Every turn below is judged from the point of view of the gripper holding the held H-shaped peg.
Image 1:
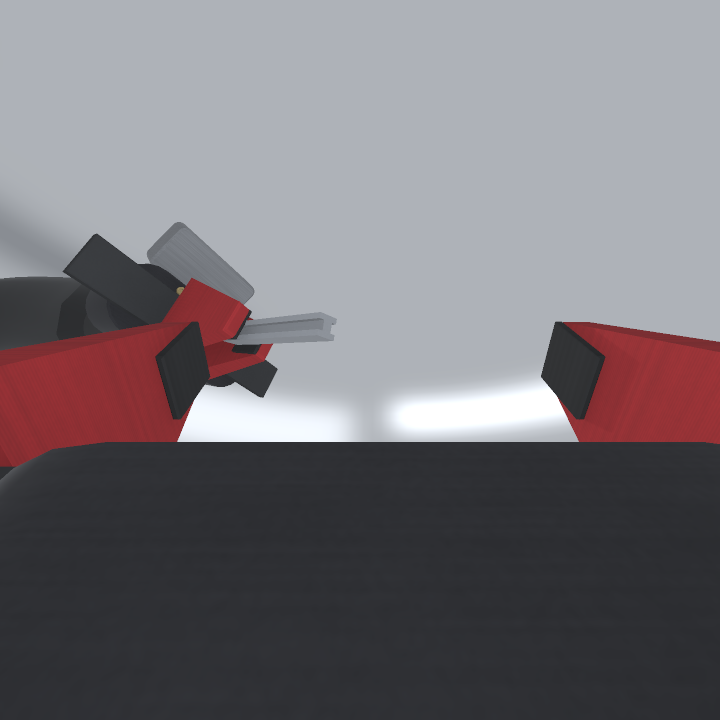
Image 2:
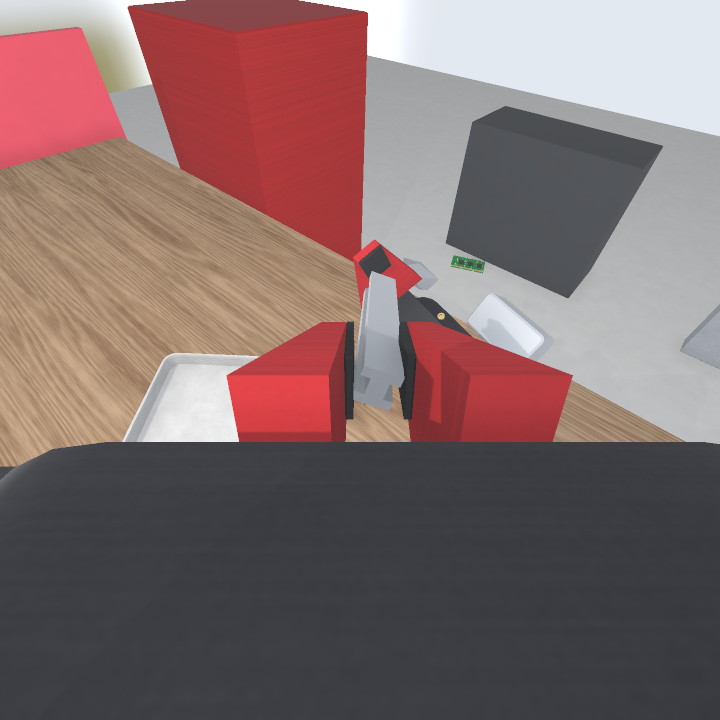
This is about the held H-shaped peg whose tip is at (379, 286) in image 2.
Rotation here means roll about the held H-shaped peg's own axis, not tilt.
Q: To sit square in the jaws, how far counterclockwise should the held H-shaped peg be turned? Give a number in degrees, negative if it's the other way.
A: 19
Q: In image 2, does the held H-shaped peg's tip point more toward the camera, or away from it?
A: away
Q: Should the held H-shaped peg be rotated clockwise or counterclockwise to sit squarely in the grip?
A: counterclockwise
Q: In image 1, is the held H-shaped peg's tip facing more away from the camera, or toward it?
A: toward
